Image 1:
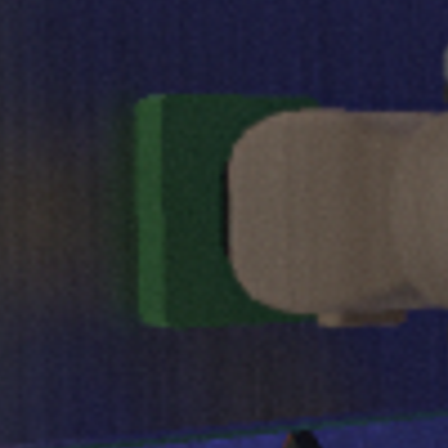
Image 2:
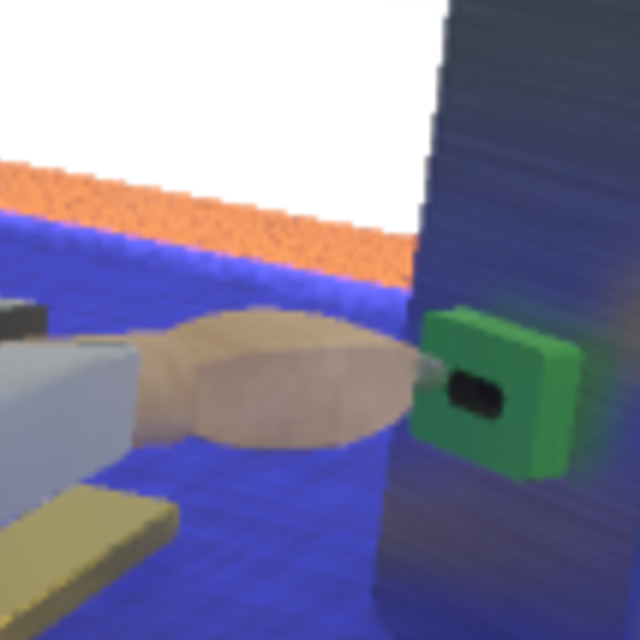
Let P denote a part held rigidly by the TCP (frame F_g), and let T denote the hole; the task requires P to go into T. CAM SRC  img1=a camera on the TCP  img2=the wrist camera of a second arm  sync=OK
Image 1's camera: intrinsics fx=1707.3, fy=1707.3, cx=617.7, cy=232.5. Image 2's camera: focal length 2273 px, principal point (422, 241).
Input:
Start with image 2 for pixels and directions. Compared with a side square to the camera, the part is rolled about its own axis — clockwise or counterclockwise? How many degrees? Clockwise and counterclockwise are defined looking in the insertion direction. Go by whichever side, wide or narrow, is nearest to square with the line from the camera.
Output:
Unclear from this view: probably between 35 degrees clockwise and 7 degrees clockwise. I'd look again from closer, or from another side.
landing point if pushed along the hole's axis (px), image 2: (478, 363)
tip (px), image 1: (246, 211)
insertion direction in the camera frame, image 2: [0.75, -0.02, 0.66]
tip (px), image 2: (422, 367)
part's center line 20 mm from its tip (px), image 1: (353, 211)
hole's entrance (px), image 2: (474, 394)
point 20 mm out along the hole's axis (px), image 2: (344, 406)
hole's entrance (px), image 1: (245, 210)
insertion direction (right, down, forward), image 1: [-0.59, 0.00, 0.81]
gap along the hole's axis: 8.8 mm
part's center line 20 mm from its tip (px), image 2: (285, 378)
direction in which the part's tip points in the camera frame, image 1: [-0.59, -0.01, 0.81]
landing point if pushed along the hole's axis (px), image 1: (206, 212)
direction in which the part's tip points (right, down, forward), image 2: [0.75, -0.02, 0.66]
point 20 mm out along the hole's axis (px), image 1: (344, 208)
